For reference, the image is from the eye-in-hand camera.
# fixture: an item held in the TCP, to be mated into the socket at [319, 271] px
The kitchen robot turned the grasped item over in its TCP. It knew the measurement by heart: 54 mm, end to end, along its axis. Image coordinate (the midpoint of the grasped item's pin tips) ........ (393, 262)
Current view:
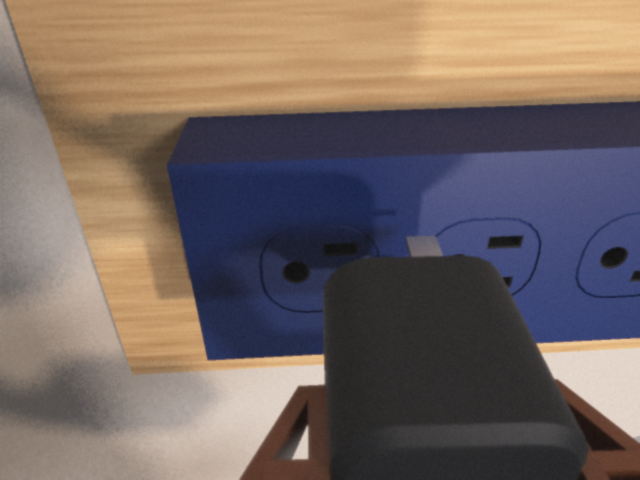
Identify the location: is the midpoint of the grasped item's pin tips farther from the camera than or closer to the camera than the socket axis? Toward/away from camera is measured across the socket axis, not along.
closer
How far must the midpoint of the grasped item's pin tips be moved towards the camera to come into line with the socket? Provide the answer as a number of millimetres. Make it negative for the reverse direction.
-6.7
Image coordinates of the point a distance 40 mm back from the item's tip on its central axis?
(431, 418)
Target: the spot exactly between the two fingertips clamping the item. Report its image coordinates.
(426, 392)
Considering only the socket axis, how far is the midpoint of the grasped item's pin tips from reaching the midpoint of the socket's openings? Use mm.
10.1 mm
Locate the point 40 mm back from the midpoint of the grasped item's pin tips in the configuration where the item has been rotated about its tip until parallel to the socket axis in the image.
(439, 417)
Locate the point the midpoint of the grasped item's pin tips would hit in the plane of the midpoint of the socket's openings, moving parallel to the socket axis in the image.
(386, 237)
